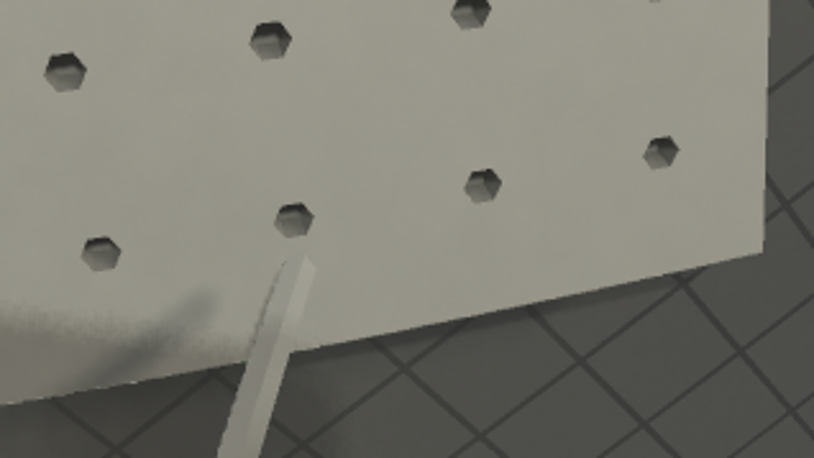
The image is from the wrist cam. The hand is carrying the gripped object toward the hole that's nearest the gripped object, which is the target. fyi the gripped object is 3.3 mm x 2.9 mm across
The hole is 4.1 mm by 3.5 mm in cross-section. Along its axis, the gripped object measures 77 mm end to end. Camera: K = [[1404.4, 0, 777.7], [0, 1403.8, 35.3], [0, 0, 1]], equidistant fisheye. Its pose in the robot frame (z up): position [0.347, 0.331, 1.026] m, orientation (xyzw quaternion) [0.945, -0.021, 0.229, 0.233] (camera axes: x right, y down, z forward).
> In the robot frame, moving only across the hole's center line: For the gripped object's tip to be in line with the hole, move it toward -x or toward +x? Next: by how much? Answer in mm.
0.9 mm +x
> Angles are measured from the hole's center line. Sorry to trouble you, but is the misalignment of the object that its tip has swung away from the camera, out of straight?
Yes
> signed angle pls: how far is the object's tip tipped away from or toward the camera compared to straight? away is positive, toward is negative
+6°
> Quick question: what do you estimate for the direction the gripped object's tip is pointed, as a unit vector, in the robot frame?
[0.32, -0.14, -0.94]
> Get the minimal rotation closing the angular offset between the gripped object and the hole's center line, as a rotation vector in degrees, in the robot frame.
[3, 18, -2]
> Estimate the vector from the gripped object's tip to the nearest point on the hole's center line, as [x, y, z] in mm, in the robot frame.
[0.9, 0.4, 0.0]
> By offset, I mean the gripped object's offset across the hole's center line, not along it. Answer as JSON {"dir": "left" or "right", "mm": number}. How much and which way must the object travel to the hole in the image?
{"dir": "right", "mm": 0.9}
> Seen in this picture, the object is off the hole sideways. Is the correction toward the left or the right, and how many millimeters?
Toward the right, 0.9 mm
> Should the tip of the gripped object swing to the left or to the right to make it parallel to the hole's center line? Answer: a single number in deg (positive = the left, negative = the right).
18
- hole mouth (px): [293, 220]
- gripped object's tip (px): [298, 267]
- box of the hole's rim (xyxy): [274, 202, 313, 238]
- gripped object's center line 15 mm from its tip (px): [269, 356]
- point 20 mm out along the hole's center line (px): [331, 331]
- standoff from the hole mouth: 8.2 mm
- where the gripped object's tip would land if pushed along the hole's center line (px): [285, 225]
